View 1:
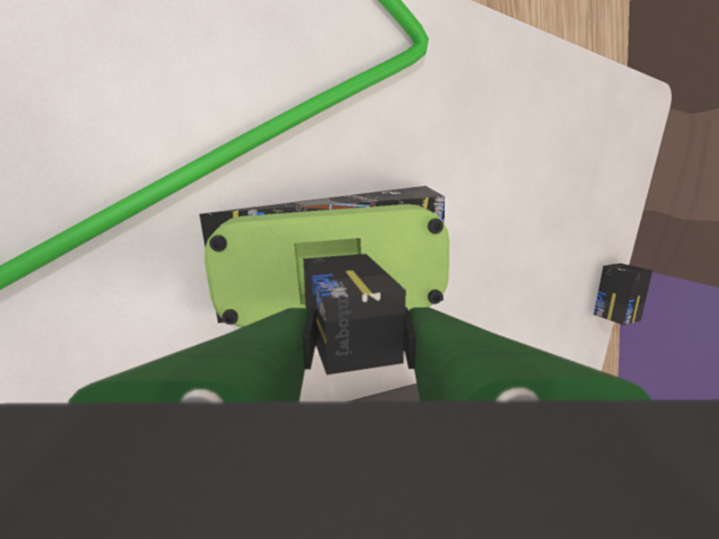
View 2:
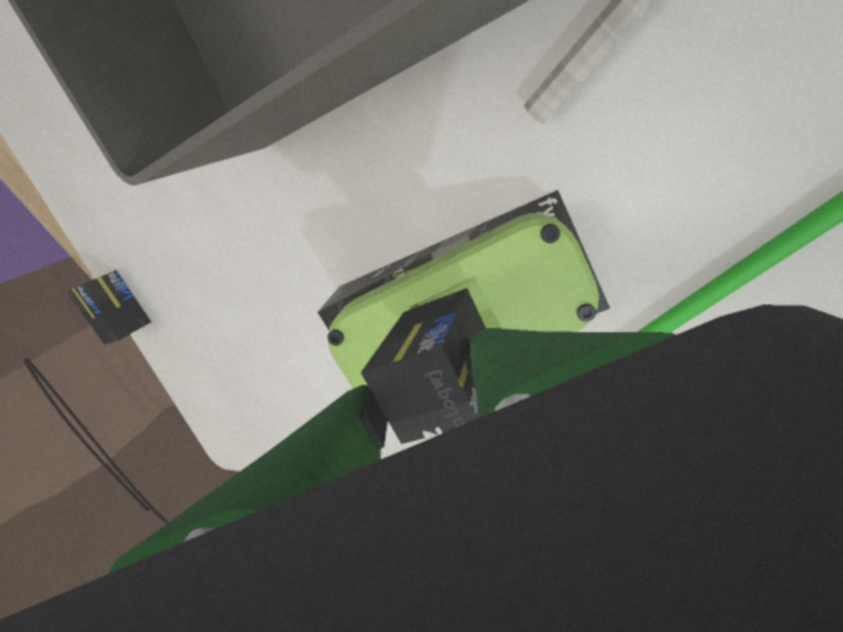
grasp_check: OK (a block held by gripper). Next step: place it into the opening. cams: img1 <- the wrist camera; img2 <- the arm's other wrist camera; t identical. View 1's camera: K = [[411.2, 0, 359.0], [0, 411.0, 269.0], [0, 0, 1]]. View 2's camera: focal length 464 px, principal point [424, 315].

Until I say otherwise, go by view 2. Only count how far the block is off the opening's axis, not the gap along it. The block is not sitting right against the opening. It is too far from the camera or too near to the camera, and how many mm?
Too near to the camera, by 1 mm.
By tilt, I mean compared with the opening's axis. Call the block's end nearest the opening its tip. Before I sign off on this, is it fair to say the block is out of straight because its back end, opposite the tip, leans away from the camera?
Yes
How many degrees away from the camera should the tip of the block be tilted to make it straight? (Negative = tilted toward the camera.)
4°
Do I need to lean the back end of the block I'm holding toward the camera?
Yes.
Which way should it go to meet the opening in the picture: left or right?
Right
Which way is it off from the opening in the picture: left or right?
Left
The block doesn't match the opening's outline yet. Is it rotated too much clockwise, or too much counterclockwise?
It's rotated too much clockwise.
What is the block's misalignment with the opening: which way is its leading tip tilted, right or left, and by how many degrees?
Right, 7 degrees
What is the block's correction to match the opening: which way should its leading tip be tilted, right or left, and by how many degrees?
Left, 7 degrees
